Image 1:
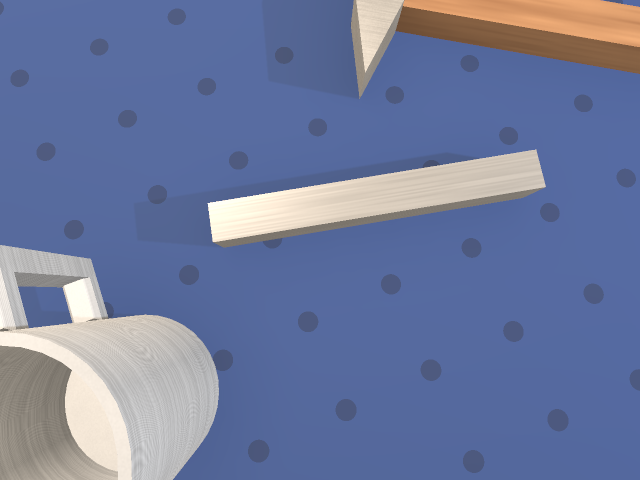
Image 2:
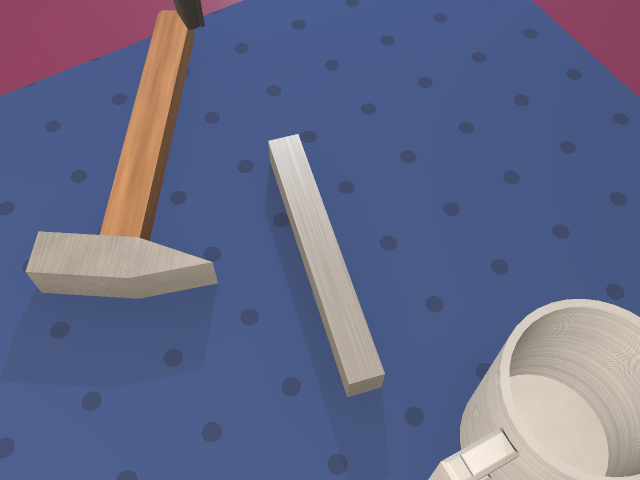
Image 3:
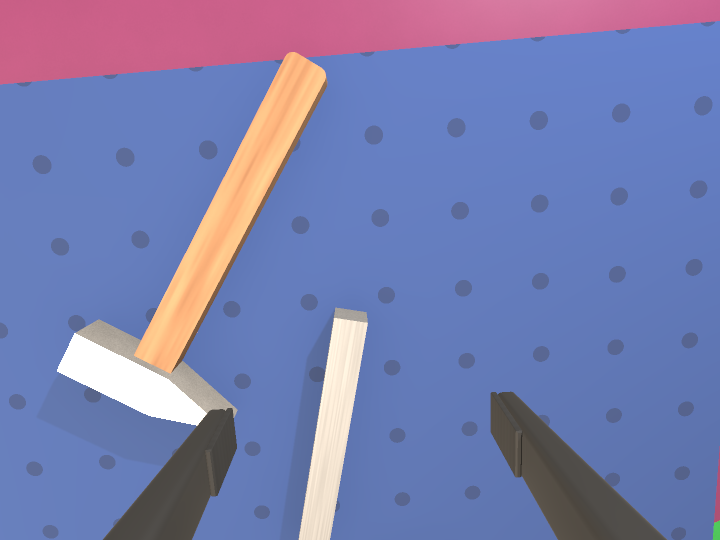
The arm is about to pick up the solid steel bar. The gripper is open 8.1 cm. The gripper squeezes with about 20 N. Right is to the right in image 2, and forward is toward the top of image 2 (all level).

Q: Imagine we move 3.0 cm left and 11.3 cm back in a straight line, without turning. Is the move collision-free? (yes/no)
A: yes
